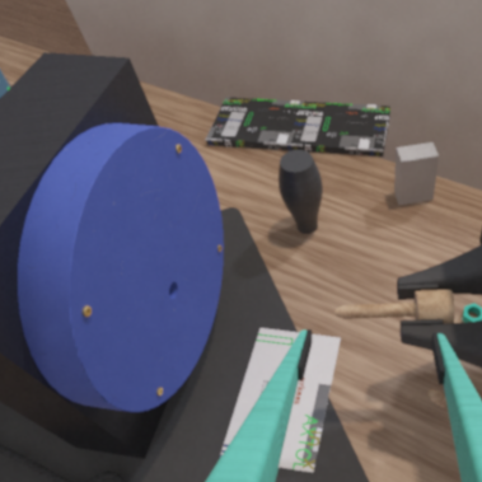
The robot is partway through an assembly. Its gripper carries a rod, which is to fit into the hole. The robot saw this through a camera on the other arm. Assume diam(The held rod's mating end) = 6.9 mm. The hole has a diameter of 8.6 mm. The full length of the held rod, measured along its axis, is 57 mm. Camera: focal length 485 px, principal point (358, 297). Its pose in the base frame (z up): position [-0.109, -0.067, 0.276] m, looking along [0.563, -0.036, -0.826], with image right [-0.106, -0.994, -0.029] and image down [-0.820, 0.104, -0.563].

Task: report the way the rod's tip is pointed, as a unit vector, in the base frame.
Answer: [0.09, 1.00, -0.01]
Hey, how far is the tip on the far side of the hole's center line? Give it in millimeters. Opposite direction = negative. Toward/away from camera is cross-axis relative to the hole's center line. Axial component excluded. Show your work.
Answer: Tip at (335, 312), hole at (173, 290)
Gap along the axis ≈ 83.1 mm
Pushed straight in, it lands at (175, 292)
Its miss has a component of 1.8 px away from the camera
Scale that way ≈ 0.97 px/mm
Offset = 1.8 / 0.97 = 1.9 mm
Final answer: 1.9
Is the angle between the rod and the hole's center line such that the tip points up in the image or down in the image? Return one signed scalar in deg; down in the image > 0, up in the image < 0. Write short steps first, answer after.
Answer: Tip at (335, 312)
50 mm back along its center line: (438, 308)
If it were straight, that would be at (438, 325)
The difference has a component of 16.3 px up in the image
At about 2.08 px/mm, that's 16.3 / 2.08 = 7.8 mm
Its rear end leans asin(7.8 / 50) = 9° that way, so its tip points down in the image
Final answer: 9
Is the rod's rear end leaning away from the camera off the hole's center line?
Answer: Yes
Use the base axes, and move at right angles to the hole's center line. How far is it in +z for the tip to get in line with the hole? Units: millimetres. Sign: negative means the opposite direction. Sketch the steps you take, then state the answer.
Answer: Move down in the image ≈ -1.2 mm, along [-0.82, 0.22, -0.53]
Move away from the camera ≈ -1.9 mm, along [0.51, -0.14, -0.85]
z: -1.2 × -0.53 + -1.9 × -0.85 = 2.3 mm
Final answer: 2.3
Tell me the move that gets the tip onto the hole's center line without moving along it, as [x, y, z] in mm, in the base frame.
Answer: [0.1, 0.0, 2.2]
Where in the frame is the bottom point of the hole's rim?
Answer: (172, 298)
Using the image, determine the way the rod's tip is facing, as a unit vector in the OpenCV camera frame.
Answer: [-1.00, 0.04, 0.03]
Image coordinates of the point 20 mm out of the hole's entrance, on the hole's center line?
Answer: (211, 294)
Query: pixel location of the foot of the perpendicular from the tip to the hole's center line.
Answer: (335, 309)
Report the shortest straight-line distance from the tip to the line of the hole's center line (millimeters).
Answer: 2.2 mm
